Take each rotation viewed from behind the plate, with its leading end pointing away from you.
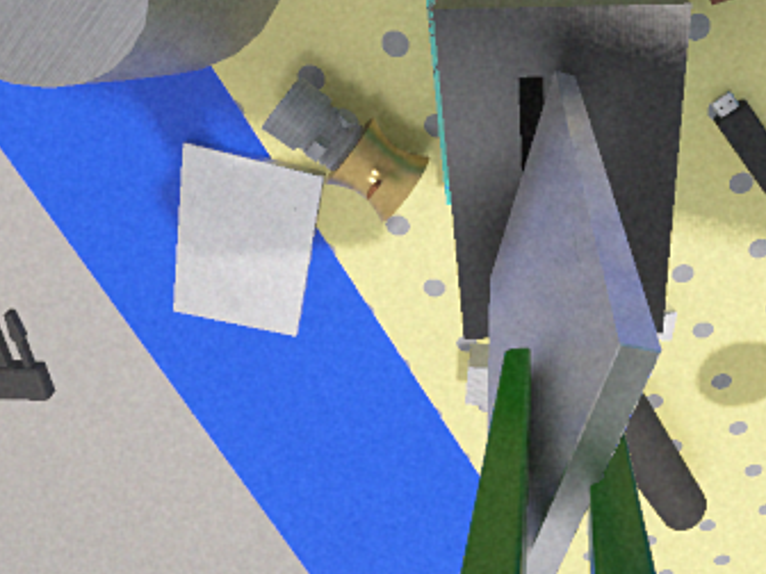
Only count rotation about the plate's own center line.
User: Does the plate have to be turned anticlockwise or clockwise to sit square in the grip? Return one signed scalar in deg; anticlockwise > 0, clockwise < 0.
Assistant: 17.4
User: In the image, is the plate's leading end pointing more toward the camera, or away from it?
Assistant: Away
